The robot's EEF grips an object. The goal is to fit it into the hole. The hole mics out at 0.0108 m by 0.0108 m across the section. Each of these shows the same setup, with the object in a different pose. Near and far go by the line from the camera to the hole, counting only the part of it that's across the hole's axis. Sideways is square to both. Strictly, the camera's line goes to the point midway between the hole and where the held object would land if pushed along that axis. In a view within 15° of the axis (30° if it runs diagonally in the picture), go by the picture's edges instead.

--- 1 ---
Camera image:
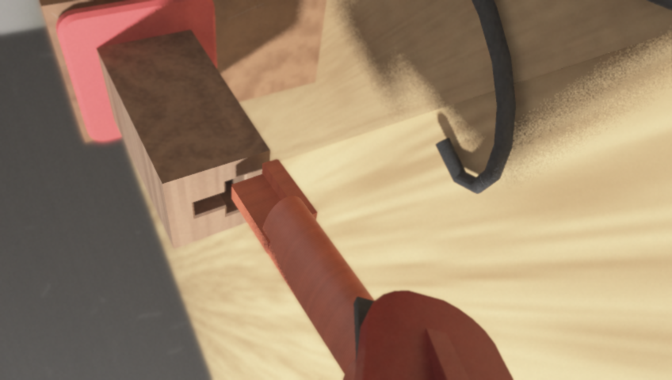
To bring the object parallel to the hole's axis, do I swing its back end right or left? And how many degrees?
2.3° left

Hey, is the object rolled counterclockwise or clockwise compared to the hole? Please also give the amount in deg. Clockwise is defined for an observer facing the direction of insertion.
1.2° clockwise

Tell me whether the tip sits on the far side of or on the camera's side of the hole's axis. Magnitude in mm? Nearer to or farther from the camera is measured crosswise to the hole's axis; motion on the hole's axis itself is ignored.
4.5 mm to the camera's side

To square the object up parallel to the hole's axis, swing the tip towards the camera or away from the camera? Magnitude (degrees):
0.9° towards
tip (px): (253, 182)
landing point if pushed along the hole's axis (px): (247, 171)

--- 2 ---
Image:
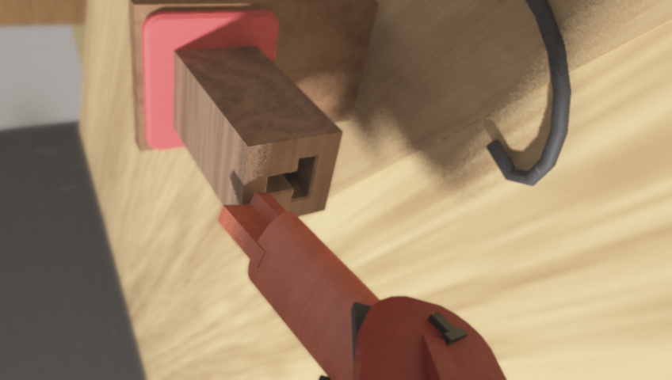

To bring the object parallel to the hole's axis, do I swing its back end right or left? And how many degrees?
6.1° left

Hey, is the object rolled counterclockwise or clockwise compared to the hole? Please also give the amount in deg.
18.5° clockwise
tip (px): (239, 211)
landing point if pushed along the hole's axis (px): (237, 207)

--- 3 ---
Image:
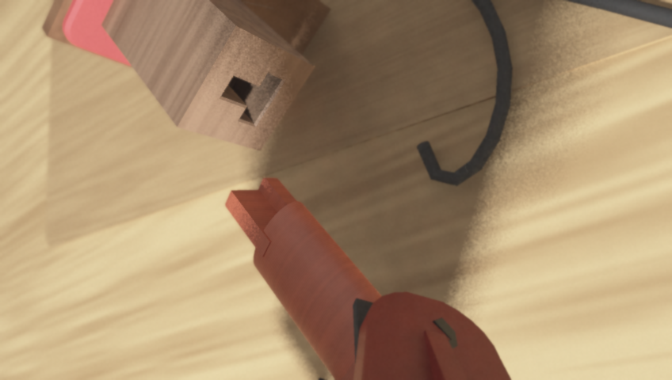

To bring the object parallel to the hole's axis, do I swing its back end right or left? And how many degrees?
0.0°

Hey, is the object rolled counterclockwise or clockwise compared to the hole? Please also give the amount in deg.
11.3° counterclockwise

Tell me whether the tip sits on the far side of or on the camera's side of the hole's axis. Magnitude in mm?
10.8 mm to the far side

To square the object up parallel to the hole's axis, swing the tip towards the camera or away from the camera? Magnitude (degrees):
0.0°
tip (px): (247, 196)
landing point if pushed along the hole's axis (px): (224, 166)

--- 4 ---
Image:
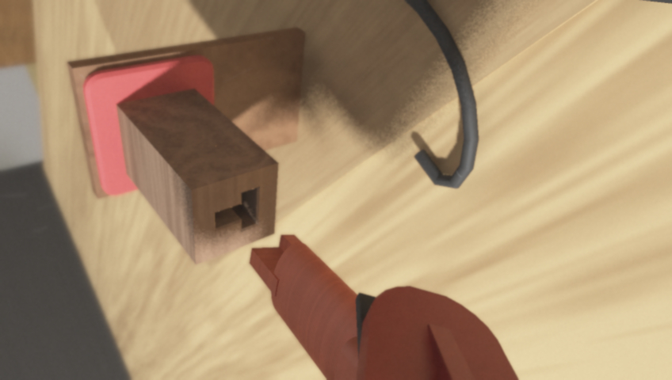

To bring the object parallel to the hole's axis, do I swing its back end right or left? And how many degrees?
0.9° right

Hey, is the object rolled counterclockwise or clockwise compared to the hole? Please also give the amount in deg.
14.5° clockwise

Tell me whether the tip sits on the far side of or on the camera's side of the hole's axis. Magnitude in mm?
4.3 mm to the far side

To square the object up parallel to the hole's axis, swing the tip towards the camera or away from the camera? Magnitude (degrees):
17.7° towards
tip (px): (270, 253)
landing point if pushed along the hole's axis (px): (243, 225)

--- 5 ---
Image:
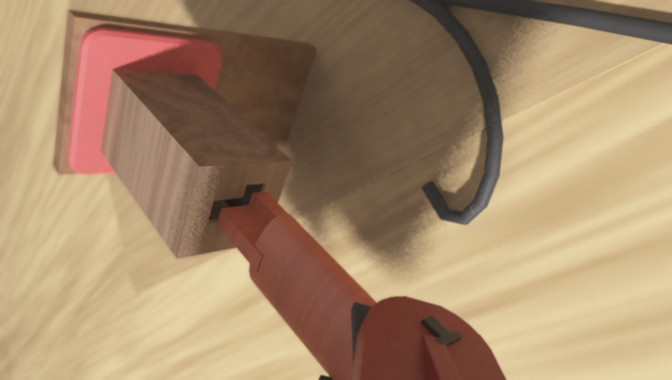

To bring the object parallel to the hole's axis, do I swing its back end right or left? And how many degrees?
0.0°

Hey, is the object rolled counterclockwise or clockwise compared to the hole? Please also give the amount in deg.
0.0°

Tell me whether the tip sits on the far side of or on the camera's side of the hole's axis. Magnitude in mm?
0.0 mm

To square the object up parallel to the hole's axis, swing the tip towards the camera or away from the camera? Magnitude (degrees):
0.0°
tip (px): (239, 213)
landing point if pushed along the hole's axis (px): (235, 209)

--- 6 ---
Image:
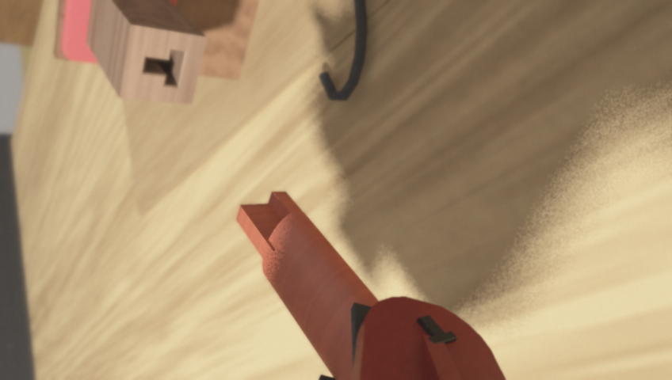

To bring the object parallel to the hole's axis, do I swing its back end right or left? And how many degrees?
0.0°

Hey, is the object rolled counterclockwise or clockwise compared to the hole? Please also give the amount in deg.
0.0°

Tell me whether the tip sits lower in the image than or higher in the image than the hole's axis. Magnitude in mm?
2.4 mm lower

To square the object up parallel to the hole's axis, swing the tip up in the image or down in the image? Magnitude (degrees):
0.0°
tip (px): (258, 210)
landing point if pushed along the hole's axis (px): (157, 77)

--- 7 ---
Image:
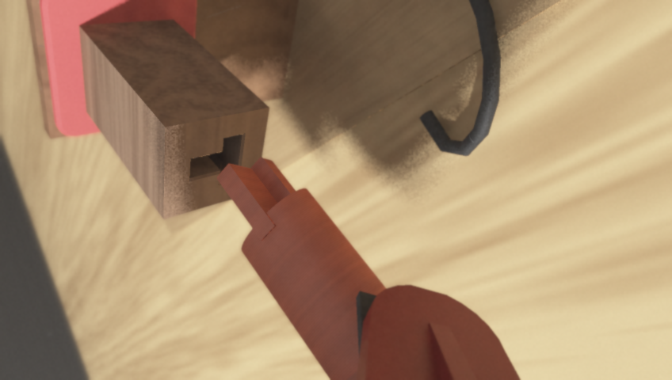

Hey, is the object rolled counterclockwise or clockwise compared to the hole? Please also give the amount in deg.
31.4° clockwise

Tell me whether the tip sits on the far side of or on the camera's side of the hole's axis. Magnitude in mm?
2.4 mm to the camera's side

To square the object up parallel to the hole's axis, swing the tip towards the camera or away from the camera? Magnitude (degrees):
10.8° away
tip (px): (239, 173)
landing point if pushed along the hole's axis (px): (218, 150)
